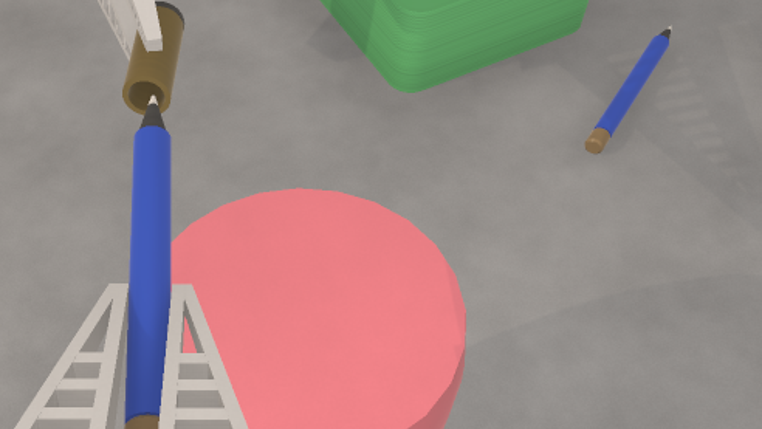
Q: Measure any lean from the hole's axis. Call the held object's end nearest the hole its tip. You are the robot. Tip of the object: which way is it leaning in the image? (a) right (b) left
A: b
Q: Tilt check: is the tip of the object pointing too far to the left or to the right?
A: left
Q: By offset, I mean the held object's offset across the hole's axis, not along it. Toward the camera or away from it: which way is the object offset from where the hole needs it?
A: Toward
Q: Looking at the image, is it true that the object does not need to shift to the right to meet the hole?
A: Yes
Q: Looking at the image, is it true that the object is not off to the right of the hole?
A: No
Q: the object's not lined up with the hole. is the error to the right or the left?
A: to the right
